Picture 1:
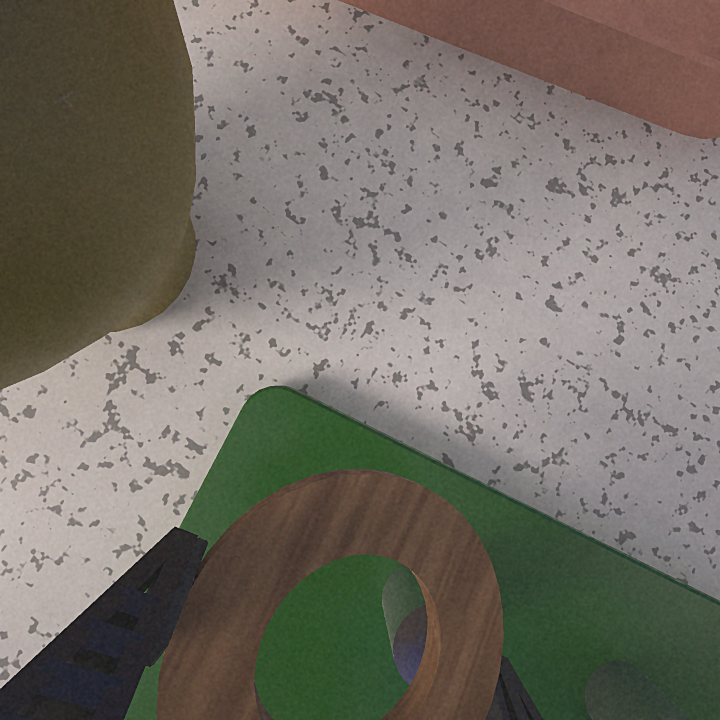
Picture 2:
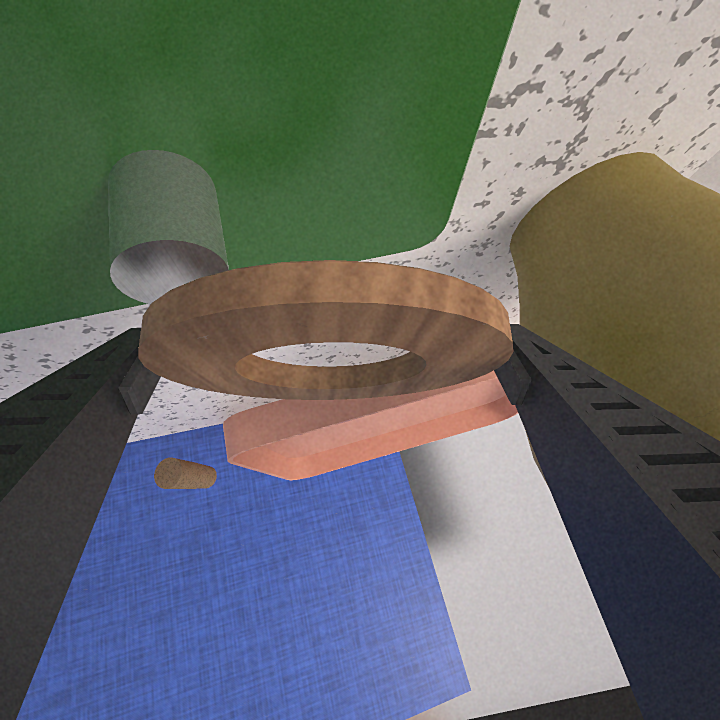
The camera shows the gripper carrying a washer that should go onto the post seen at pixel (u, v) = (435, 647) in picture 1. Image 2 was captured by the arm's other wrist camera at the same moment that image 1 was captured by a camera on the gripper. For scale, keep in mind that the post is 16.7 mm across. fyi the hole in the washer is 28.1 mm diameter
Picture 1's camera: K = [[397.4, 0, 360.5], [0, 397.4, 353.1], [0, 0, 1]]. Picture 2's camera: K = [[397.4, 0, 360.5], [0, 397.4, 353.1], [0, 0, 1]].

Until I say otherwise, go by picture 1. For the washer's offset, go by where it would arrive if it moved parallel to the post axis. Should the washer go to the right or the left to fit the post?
It should go to the right.
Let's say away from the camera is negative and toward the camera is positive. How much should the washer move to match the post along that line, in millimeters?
-15.9 mm
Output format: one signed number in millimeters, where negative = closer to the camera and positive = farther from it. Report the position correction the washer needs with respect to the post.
15.9
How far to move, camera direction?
15.9 mm away from the camera.
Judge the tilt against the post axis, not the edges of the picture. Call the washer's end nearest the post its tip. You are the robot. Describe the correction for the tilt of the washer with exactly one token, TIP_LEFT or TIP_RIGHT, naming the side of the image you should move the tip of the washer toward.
TIP_RIGHT
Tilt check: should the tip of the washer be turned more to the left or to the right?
right
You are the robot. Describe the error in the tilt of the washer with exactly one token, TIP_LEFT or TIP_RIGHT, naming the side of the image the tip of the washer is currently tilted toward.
TIP_LEFT
